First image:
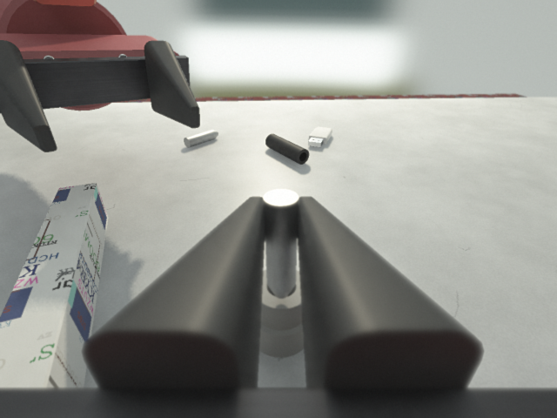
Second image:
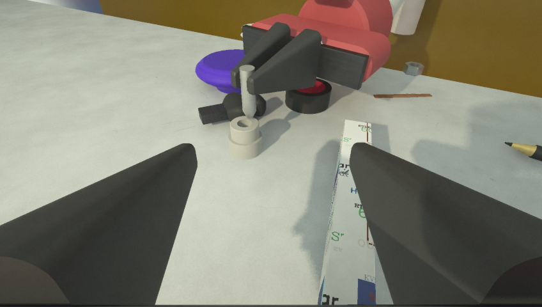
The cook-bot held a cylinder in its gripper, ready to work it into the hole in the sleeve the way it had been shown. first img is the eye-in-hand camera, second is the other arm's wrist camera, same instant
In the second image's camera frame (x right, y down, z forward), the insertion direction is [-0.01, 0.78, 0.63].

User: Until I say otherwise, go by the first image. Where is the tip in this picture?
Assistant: x=281, y=293
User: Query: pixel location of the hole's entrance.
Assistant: x=281, y=285
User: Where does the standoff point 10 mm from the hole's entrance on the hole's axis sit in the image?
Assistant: x=282, y=264
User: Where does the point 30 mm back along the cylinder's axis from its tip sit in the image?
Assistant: x=281, y=214
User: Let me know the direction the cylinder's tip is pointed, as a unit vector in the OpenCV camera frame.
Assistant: [0.01, 0.87, 0.49]
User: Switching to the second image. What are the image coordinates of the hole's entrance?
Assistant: x=244, y=123
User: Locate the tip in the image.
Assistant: x=249, y=116
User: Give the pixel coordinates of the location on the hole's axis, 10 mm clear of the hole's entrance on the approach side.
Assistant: x=243, y=110
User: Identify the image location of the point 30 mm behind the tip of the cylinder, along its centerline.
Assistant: x=247, y=76
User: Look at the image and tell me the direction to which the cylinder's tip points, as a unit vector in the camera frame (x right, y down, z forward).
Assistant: [0.00, 0.74, 0.67]
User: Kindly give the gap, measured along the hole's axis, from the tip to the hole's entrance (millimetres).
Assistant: 2.4 mm
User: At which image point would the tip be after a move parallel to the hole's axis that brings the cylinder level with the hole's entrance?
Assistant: x=250, y=119
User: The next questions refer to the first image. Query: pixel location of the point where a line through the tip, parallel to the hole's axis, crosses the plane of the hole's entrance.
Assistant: x=281, y=298
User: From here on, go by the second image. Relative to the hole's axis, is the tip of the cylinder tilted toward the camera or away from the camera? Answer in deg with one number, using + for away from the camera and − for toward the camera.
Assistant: 3
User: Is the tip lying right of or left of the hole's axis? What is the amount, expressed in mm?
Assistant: right, 4.0 mm
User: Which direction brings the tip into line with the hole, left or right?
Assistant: left
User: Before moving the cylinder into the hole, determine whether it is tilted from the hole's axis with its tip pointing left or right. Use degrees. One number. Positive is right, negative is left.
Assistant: 1
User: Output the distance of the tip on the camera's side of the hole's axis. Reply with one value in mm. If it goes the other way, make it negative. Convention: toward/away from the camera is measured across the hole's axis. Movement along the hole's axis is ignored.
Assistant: -4.0
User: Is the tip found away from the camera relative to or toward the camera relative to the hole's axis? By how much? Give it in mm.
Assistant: away, 4.0 mm
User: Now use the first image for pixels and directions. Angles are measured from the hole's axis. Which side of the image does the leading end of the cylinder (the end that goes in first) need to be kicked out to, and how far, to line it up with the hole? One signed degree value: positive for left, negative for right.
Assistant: 2°
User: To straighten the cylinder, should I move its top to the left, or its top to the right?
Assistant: Top to the right
